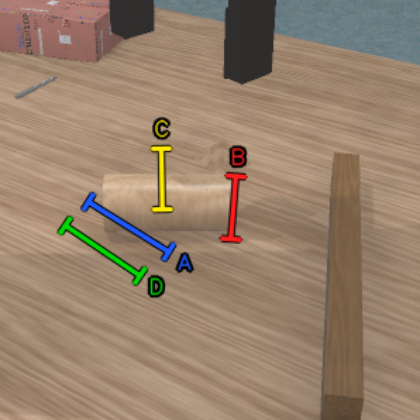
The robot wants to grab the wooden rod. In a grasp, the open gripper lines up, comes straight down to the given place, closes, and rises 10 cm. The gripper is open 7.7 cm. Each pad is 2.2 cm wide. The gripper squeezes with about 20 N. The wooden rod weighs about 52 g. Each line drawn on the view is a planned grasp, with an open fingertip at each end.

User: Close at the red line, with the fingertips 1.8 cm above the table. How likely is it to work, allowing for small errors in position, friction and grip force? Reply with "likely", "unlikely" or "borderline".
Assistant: likely
